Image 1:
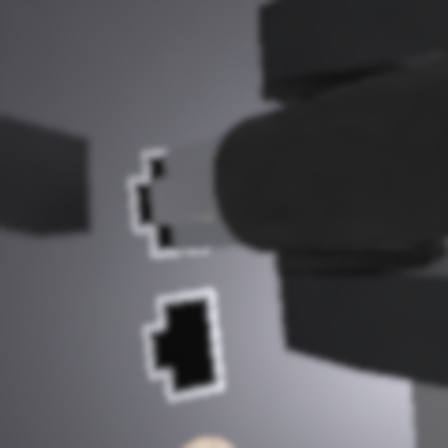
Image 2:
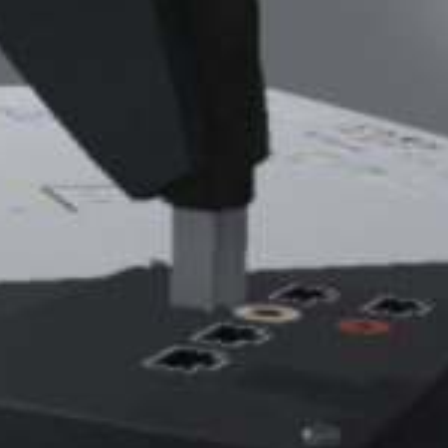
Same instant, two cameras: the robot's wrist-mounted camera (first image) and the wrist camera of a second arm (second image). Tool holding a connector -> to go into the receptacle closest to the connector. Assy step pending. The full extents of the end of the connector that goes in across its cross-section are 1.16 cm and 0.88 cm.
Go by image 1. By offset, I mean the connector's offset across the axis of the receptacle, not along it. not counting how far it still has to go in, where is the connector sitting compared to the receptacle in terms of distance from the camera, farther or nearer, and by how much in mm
nearer, 3.2 mm

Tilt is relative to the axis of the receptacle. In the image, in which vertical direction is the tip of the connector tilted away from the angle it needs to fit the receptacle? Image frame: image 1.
Down

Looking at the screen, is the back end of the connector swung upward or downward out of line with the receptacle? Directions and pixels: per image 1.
upward

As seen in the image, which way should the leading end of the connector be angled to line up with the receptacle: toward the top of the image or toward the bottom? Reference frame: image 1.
top
